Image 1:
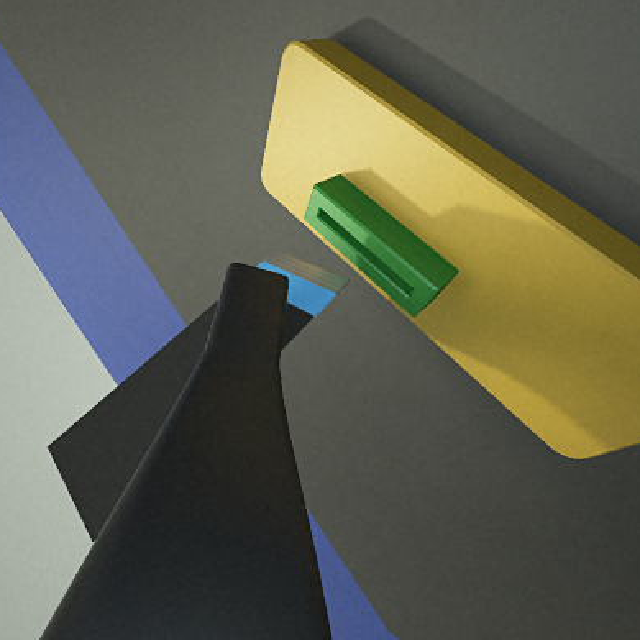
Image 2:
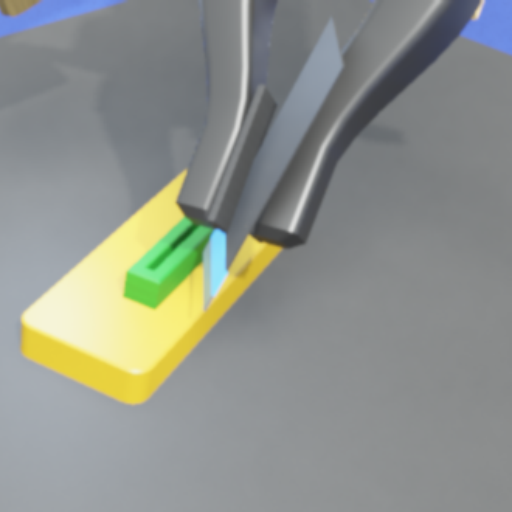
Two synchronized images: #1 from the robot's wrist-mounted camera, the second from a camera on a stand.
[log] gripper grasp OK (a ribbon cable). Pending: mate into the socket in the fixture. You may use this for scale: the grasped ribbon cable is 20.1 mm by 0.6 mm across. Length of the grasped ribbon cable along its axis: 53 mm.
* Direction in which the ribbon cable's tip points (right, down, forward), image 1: [0.66, -0.65, 0.38]
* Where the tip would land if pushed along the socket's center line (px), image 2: (204, 282)
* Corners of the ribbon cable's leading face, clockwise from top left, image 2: (203, 252), (206, 253), (205, 310), (202, 309)
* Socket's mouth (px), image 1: (362, 251)
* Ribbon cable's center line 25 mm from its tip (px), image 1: (215, 351)
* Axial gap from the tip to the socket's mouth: 0 mm
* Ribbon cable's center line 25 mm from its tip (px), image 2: (260, 179)
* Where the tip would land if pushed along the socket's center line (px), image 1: (311, 263)
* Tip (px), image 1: (309, 264)
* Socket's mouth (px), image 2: (174, 245)

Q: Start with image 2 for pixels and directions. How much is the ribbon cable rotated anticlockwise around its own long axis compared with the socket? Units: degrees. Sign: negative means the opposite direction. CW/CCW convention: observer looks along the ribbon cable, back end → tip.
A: 26

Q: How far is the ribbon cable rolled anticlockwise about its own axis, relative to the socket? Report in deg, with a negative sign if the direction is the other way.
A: 26

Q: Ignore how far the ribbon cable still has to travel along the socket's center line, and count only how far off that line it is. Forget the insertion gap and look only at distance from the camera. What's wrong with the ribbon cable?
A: Too close to the camera.

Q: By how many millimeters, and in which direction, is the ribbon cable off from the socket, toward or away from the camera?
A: 12 mm toward the camera

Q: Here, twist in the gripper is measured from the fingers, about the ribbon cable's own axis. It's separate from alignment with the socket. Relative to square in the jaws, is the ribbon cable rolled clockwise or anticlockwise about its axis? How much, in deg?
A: 28 degrees anticlockwise

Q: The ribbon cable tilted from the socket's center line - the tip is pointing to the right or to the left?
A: Left

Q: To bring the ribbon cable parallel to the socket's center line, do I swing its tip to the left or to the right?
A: Right
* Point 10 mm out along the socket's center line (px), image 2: (180, 205)
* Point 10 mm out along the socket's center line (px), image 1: (323, 275)
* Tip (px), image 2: (204, 280)

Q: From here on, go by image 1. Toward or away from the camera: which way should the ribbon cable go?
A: Toward the camera

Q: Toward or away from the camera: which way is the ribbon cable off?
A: Away from the camera
